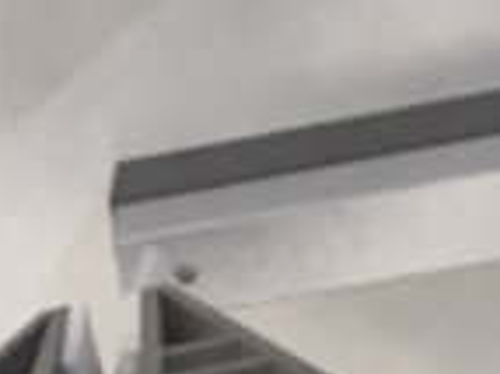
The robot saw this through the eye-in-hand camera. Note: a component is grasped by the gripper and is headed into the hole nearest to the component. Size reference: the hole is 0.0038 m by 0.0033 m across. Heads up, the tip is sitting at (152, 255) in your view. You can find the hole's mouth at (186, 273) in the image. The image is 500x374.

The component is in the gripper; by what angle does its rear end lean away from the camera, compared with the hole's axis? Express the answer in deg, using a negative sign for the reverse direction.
4
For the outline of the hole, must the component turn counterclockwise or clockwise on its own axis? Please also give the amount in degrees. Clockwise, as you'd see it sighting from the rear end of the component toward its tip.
Unclear from this view: probably between 21° clockwise and 19° counterclockwise. I'd look again from closer, or from another side.
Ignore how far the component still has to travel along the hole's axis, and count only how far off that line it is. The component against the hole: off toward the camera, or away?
toward the camera
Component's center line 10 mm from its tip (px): (147, 279)
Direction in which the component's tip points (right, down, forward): [0.09, -0.27, 0.96]
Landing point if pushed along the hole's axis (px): (153, 243)
